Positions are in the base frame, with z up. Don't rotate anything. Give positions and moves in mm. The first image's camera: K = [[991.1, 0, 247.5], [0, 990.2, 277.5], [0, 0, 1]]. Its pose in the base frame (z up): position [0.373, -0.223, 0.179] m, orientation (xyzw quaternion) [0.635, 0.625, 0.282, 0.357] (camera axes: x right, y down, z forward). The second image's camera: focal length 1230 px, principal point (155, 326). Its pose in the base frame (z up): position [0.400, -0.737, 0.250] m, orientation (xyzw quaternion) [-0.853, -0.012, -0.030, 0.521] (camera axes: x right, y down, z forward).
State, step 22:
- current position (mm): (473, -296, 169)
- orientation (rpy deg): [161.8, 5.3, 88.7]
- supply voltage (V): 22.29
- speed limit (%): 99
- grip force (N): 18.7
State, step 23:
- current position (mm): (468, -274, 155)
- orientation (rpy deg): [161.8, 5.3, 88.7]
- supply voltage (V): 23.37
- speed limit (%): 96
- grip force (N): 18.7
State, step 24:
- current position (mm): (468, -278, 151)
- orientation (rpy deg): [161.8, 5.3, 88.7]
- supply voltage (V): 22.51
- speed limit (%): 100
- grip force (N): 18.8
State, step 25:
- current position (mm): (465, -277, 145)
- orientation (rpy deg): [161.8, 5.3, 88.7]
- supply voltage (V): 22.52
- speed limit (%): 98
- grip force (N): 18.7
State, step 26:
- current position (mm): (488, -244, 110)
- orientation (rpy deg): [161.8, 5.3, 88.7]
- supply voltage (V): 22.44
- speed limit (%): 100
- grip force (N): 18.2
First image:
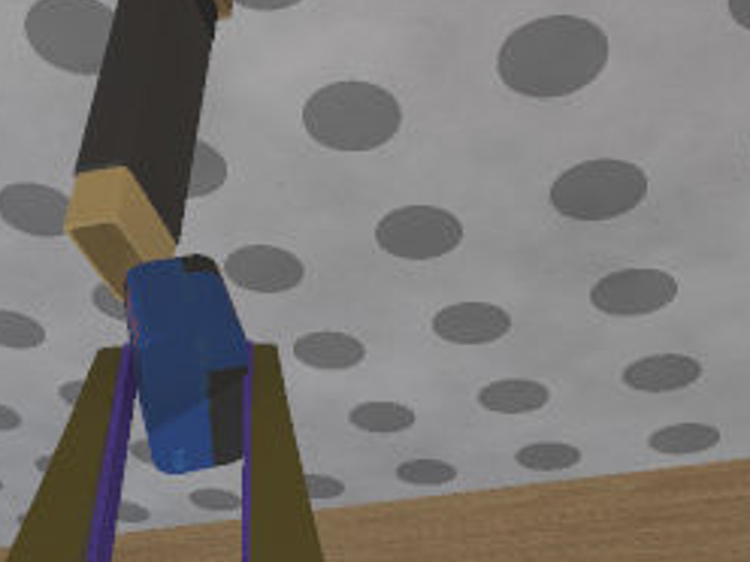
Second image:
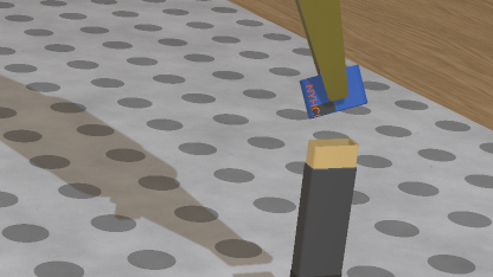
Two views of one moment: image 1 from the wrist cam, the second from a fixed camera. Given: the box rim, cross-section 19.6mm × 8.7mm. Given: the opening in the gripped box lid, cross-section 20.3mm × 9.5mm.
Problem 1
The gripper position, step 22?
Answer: (473, -296, 169)

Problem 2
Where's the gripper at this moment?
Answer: (488, -244, 110)

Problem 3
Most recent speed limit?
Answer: 100%

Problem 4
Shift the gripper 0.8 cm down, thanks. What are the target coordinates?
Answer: (488, -244, 102)
